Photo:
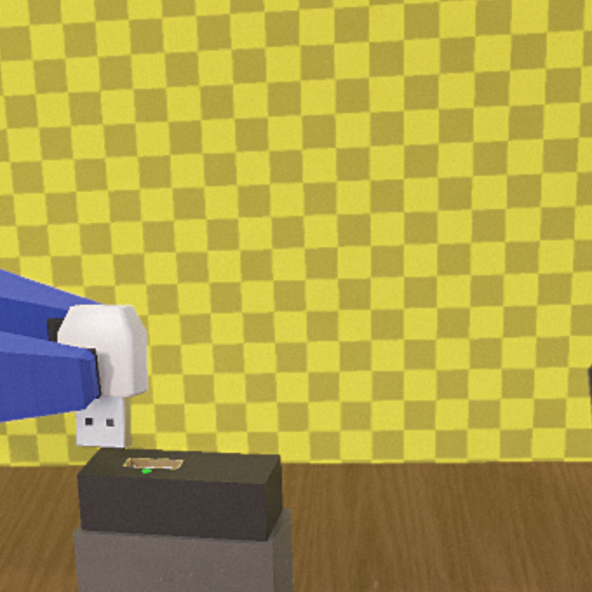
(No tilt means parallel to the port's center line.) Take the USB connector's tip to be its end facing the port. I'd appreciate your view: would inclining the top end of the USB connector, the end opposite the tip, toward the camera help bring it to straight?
Yes

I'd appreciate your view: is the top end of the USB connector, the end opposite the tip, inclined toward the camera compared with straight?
No

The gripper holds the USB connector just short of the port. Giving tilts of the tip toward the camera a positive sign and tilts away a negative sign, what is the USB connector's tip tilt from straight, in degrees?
+11°

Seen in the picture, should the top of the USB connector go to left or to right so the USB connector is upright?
left

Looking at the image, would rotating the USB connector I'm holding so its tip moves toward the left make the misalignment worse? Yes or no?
Yes

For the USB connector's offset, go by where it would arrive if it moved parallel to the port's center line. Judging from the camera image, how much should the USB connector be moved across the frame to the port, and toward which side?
10.9 mm toward the right

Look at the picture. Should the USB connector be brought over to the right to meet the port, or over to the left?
right

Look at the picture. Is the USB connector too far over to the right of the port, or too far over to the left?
left
